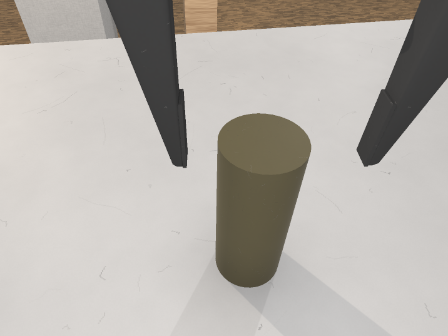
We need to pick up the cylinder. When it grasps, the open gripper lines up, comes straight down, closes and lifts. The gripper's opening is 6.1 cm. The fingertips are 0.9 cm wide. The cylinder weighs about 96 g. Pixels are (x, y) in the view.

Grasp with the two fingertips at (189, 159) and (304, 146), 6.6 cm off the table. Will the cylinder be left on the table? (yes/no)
yes
